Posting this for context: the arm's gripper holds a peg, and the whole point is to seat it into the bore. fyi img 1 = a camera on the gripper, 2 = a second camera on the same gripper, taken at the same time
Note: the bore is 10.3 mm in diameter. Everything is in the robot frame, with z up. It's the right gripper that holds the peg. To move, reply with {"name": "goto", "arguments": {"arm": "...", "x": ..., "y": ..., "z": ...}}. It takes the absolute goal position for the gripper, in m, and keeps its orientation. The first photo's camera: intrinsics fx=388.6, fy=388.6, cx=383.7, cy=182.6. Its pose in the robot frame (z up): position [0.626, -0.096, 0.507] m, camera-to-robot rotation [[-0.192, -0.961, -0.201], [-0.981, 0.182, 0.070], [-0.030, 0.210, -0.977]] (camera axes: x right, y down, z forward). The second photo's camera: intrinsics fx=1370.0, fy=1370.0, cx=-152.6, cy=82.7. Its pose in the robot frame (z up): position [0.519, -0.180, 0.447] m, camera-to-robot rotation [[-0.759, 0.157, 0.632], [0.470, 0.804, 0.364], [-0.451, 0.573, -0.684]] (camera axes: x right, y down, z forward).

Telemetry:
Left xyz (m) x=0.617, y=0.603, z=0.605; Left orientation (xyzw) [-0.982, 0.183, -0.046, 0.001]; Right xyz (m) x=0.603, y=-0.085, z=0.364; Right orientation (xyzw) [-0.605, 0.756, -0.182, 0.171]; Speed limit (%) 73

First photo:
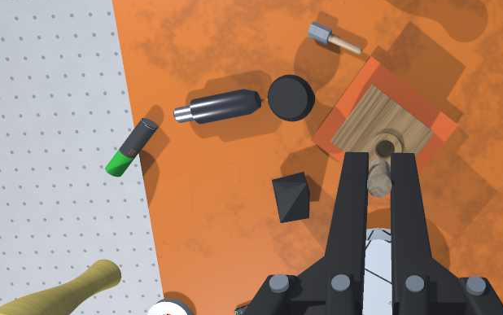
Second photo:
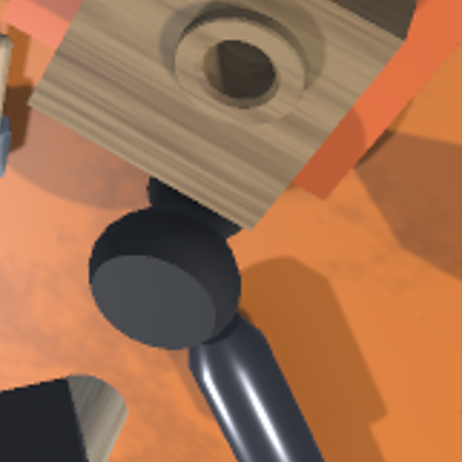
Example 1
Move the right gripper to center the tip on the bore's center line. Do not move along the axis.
{"name": "goto", "arguments": {"arm": "right", "x": 0.603, "y": -0.086, "z": 0.364}}
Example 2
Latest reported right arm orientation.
[-0.605, 0.756, -0.182, 0.171]
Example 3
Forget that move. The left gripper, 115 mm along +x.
{"name": "goto", "arguments": {"arm": "left", "x": 0.732, "y": 0.603, "z": 0.605}}
